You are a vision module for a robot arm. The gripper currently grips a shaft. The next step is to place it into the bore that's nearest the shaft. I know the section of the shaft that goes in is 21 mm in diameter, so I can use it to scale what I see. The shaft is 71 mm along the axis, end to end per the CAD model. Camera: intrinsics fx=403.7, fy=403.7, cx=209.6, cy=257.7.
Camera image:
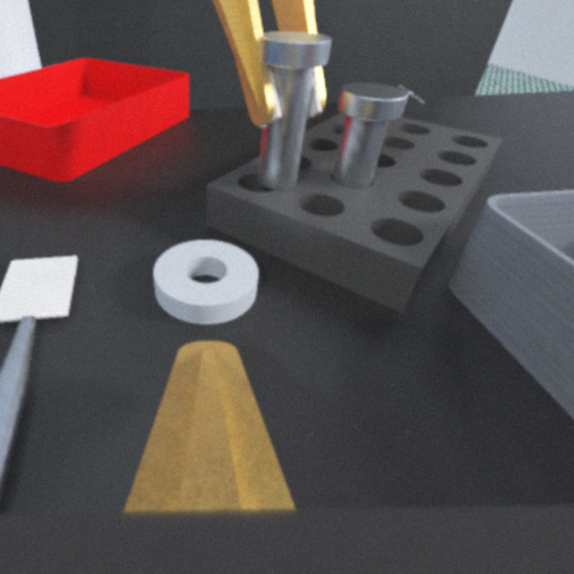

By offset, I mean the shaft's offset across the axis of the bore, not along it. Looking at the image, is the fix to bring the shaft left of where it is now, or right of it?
The fix is to bring it left.

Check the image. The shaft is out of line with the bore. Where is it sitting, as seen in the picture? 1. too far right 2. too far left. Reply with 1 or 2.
1

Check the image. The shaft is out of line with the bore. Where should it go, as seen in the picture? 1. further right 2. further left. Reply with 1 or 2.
2
